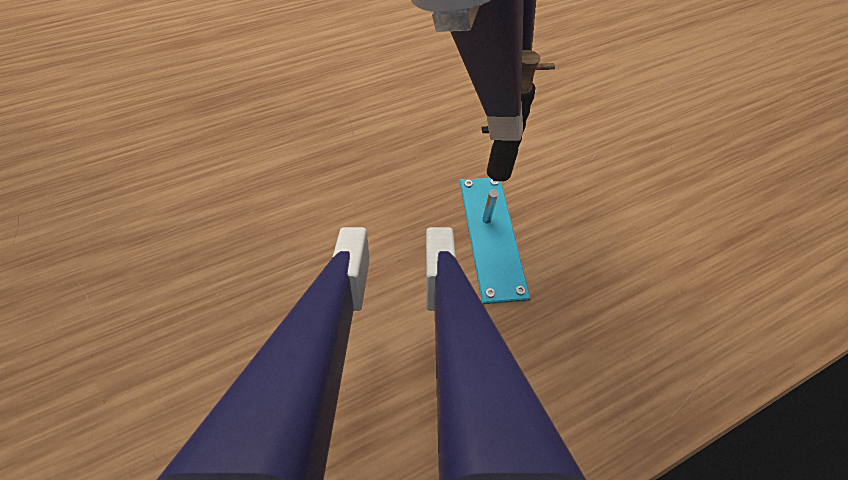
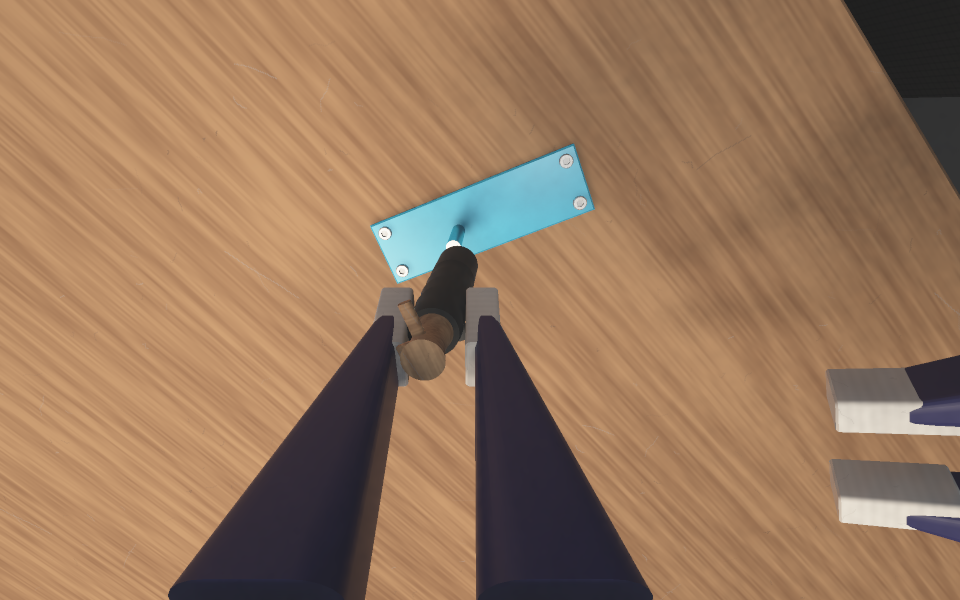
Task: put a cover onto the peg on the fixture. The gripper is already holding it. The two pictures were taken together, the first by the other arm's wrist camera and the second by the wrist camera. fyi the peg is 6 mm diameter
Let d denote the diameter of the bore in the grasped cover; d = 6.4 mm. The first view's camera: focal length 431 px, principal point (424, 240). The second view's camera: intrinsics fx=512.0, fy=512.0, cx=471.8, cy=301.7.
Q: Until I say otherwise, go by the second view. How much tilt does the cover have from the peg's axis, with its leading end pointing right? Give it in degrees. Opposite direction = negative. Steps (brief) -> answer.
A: Leading end at (457, 264)
50 mm back along its center line: (437, 319)
If it were straight, that would be at (444, 319)
The difference has a component of 6.4 px left
At about 3.77 px/mm, that's 6.4 / 3.77 = 1.7 mm
Its back end leans asin(1.7 / 50) = 2° that way, so its leading end points right
=> 2
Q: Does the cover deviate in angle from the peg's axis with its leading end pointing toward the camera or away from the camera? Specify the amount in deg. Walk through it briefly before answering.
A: Leading end at (457, 264)
50 mm back along its center line: (437, 319)
If it were straight, that would be at (444, 319)
The difference has a component of 2.4 px away from the camera
At about 3.45 px/mm, that's 2.4 / 3.45 = 0.7 mm
Its back end leans asin(0.7 / 50) = 1° that way, so its leading end points toward the camera
=> Toward, 1°
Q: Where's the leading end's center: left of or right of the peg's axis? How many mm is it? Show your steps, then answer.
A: Leading end at (457, 264), peg at (453, 247)
Gap along the axis ≈ 23.3 mm
Pushed straight on, it lands at (462, 248)
Its miss has a component of 8.5 px right
Scale that way ≈ 2.51 px/mm
Offset = 8.5 / 2.51 = 3.4 mm
=> Right, 3.4 mm
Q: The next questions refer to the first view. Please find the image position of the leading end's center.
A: (498, 172)
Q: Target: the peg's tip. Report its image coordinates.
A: (493, 193)
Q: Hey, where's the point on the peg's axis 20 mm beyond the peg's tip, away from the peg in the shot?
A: (499, 172)
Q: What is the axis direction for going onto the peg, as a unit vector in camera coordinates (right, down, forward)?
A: [-0.03, 0.53, 0.85]
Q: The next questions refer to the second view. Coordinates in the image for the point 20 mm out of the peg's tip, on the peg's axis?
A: (449, 262)
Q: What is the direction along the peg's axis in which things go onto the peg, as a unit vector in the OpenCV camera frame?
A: [0.05, -0.36, 0.93]
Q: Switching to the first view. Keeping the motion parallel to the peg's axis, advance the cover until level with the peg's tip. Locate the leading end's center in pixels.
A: (492, 197)
